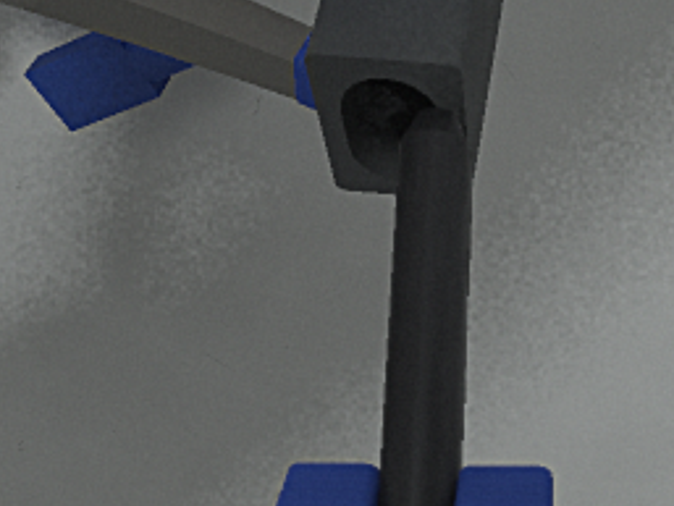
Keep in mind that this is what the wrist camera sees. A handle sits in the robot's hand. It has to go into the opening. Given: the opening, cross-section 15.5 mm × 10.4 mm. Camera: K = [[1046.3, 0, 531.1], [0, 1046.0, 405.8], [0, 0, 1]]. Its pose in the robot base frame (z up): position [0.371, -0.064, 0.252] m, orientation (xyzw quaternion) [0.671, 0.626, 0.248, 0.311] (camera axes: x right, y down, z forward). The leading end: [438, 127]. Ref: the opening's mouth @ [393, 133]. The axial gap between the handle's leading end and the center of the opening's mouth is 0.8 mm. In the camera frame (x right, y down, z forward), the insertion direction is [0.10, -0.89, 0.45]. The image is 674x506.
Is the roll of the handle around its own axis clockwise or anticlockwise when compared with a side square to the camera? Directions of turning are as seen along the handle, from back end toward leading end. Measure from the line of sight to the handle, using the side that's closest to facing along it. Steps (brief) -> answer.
Across its leading end, its midline runs from [418, 127] to [459, 127]
Square to the camera, that would run from [417, 125] to [459, 129]
So it's rolled about 7° anticlockwise
So: anticlockwise
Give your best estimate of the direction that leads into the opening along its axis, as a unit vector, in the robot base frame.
[-0.27, 0.08, -0.96]
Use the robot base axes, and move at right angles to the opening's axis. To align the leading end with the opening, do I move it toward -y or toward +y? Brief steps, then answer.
Move to the right ≈ -4.4 mm, along [0.34, 0.94, -0.02]
Move further from the camera ≈ 3.4 mm, along [0.90, -0.33, -0.28]
y: -4.4 × 0.94 + 3.4 × -0.33 = -5.3 mm
So: -y
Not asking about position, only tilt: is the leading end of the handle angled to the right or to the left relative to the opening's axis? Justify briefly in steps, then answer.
Leading end at [438, 127]
30 mm back along its center line: [425, 409]
If it were straight, that would be at [389, 385]
The difference has a component of 41.3 px to the right
At about 11.03 px/mm, that's 41.3 / 11.03 = 3.7 mm
Its back end leans asin(3.7 / 30) = 7° that way, so its leading end points to the left
So: left
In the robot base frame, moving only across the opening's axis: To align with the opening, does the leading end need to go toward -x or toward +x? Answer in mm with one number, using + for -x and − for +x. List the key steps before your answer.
Move to the right ≈ -4.4 mm, along [0.34, 0.94, -0.02]
Move further from the camera ≈ 3.4 mm, along [0.90, -0.33, -0.28]
x: -4.4 × 0.34 + 3.4 × 0.9 = 1.6 mm
So: -1.6
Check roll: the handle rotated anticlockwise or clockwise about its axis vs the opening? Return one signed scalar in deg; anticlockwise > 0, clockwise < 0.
0
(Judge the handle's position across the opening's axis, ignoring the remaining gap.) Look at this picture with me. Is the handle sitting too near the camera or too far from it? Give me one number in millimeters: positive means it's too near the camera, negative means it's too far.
+3.4 mm
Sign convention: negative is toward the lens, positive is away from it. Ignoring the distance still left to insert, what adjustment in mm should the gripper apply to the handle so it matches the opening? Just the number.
3.4
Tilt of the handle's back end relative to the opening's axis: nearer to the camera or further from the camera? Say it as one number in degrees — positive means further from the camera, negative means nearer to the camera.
9
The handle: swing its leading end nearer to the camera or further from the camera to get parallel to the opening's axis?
further
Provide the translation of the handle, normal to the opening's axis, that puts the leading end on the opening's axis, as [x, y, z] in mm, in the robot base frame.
[1.6, -5.2, -0.9]
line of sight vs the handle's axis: 58 degrees
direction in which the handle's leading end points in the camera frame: [0.02, -0.96, 0.29]
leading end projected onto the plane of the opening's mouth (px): [439, 121]
